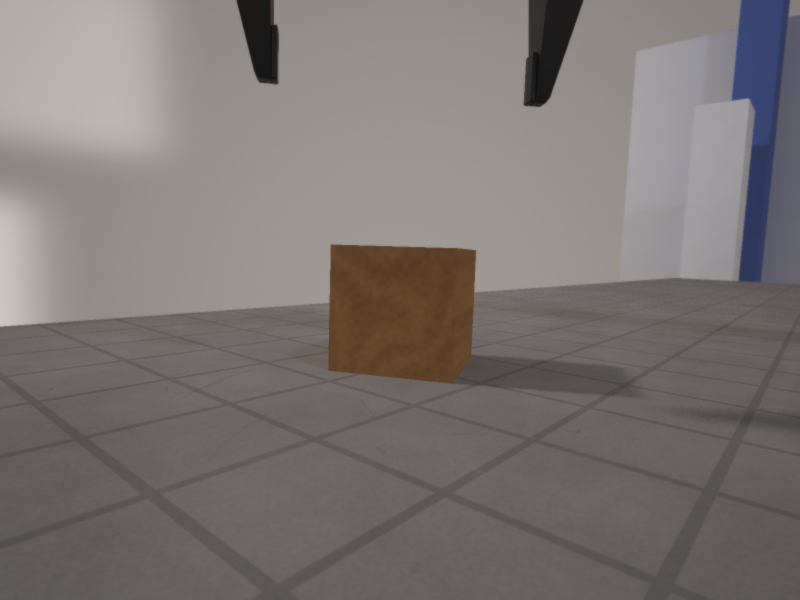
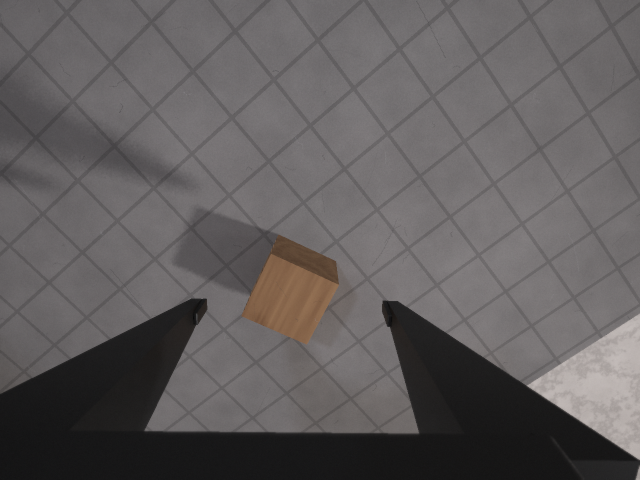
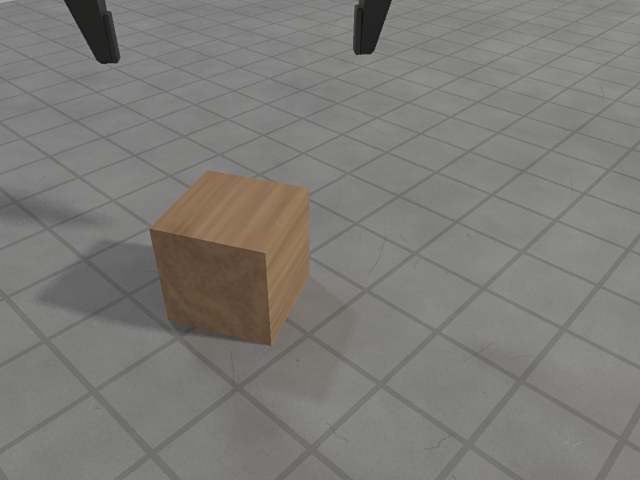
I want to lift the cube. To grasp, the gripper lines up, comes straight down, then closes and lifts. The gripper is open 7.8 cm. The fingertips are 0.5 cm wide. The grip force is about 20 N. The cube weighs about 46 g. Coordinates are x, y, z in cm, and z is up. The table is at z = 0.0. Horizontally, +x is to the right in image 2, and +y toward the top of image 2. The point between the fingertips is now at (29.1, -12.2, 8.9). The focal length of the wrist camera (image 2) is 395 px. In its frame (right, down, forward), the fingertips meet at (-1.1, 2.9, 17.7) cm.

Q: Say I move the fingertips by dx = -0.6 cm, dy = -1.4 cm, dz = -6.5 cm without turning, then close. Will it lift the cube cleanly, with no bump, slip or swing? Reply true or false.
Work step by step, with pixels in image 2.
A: Open fingertips: (227, 280) and (354, 281)
Their height above the table: 2.4 cm
Way in: clear.
The fingers overlap it by 1.8 cm from their tips.
Width at the pads: 4.8 cm
Once gripped, the pads press on it about 25° from head-on.
Weight: about 46 g
Center of mass: (292, 286), 0.6 cm horizontally from the middle of where it's gripped
The pads can hold that.
Answer: true

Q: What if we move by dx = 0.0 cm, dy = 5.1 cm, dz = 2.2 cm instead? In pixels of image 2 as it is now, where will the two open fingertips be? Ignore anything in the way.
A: (179, 198) and (397, 201)

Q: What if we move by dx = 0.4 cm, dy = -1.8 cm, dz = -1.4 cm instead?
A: (225, 326) and (383, 327)

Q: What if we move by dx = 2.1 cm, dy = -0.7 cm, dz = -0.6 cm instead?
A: (257, 312) and (424, 314)

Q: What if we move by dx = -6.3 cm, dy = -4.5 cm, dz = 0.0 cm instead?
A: (81, 390) and (245, 392)
